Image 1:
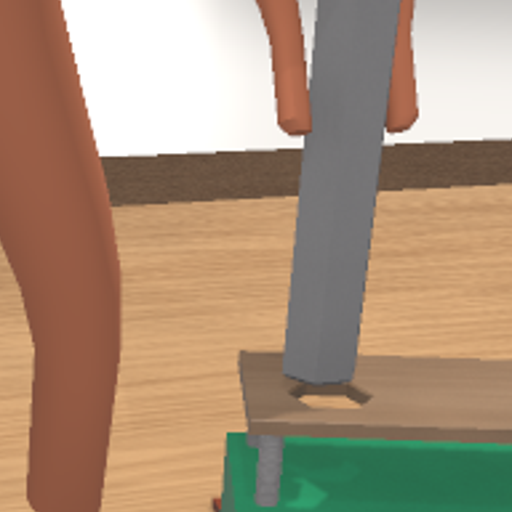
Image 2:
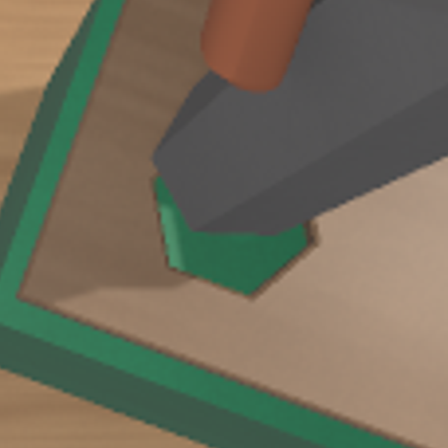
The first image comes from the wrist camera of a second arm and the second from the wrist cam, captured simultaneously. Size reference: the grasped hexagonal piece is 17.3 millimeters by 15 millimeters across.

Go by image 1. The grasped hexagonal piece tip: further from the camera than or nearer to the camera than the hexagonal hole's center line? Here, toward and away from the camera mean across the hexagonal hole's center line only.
Further
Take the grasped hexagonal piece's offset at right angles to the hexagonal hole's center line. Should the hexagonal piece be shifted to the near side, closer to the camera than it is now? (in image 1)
Yes
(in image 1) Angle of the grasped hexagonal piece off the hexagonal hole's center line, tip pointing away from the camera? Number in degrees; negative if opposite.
0.0
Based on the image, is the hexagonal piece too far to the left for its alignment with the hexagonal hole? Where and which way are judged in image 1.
Yes
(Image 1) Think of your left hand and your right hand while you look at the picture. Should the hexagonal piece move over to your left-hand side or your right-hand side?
It should move over to the right-hand side.
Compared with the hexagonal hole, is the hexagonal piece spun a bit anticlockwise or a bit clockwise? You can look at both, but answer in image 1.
anticlockwise
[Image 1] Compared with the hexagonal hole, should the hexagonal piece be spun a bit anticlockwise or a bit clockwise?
clockwise
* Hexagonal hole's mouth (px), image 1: (330, 393)
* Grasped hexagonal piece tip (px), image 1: (318, 374)
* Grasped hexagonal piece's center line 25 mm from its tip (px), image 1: (331, 259)
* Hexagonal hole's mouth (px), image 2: (235, 210)
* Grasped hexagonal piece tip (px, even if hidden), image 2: (231, 162)
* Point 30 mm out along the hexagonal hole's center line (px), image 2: (318, 163)
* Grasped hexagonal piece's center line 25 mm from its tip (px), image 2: (298, 115)
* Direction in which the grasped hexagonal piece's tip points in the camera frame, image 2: [-0.08, 0.15, 0.99]
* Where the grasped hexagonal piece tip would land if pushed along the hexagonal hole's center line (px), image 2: (225, 167)
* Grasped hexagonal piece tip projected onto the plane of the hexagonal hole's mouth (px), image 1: (316, 387)
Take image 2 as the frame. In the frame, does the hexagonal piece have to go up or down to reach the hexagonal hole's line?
It has to go down in the frame.
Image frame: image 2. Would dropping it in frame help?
Yes
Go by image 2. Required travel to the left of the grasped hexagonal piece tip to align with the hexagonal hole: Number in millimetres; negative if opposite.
-1.0
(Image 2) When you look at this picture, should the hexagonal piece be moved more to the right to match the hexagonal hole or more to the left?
right
